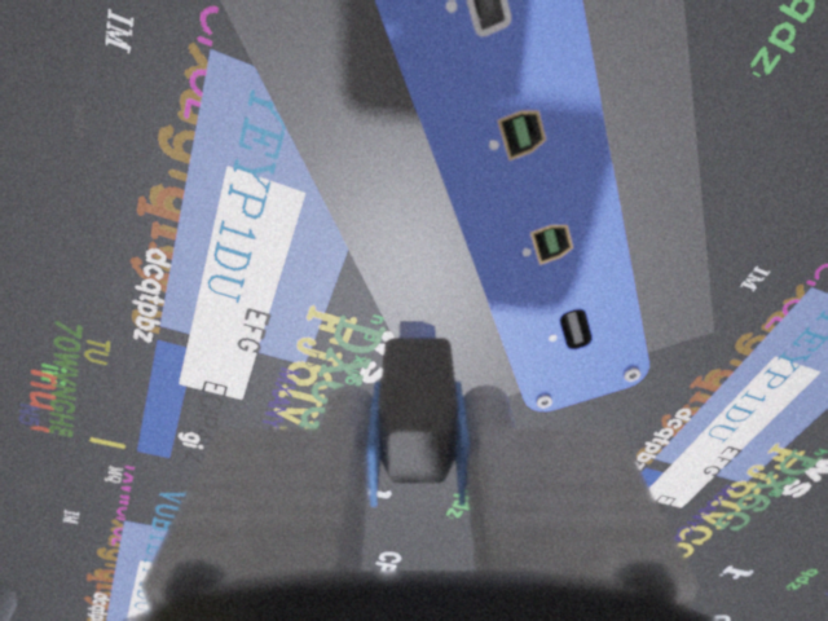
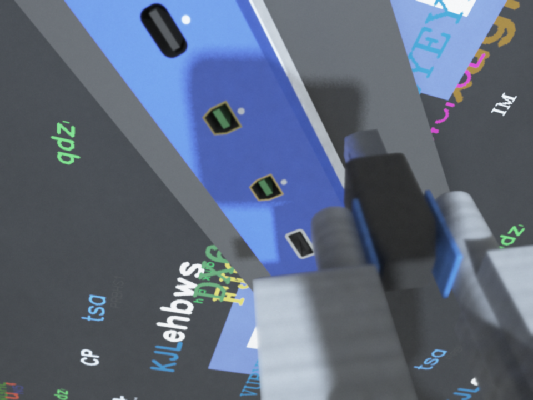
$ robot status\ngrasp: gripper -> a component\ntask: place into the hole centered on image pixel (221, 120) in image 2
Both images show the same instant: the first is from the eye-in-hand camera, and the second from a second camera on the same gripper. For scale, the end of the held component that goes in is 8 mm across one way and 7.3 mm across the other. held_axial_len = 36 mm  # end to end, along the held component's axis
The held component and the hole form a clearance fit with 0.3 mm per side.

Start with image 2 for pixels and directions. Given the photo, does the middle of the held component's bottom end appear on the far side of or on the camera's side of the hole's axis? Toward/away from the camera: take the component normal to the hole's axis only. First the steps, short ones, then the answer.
Image 2: tip at (359,144), hole at (221,120)
Image 1: tip at (417,337), hole at (552,242)
Let g be the gap along the axis, d the offset away from image 2's camera, and s the offset to the right in image 2
s ≈ 35.2 mm
In image 2 it looks 1.2 mm out along the axis: 0.48 g + 0.84 d - 0.24 s = 1.2
In image 1 it looks 3.5 mm out along the axis: 0.52 g - 0.72 d - 0.46 s = 3.5
Solving: g = 30.0 mm, d = -5.7 mm
=> Camera's side
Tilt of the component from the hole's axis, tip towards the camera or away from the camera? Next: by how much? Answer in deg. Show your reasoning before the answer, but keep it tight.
If it were straight, the component would be seen about 34° from end-on
It's seen about 41° from end-on
Its tail end leans 41 - 34 = 7° away from the camera, so its tip points towards the camera
=> 7° towards
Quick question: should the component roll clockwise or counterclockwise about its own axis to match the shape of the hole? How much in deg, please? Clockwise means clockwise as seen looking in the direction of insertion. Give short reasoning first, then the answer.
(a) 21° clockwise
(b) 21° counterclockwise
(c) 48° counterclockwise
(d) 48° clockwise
Across its tip, its midline runs from (344,146) to (375,142)
Matched to the hole, that would run from (344,150) to (374,137)
So it's rolled about 21° clockwise
=> b
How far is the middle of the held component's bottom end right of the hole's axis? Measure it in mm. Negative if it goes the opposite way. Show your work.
Tip at (359,144), hole at (221,120)
Gap along the axis ≈ 29.7 mm
Pushed straight in, it lands at (340,89)
Its miss has a component of 121.5 px right
Scale that way ≈ 3.45 px/mm
Offset = 121.5 / 3.45 = 35.2 mm
=> +35.2
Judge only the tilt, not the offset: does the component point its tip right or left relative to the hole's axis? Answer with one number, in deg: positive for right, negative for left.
-3
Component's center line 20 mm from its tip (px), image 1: (417,393)
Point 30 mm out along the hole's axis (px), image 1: (589,309)
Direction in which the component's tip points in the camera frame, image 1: [0.00, -0.46, 0.89]
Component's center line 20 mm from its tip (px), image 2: (382,206)
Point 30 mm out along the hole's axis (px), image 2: (214,180)
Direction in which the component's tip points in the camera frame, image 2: [-0.08, -0.71, 0.70]
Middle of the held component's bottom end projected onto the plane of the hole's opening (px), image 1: (411,267)
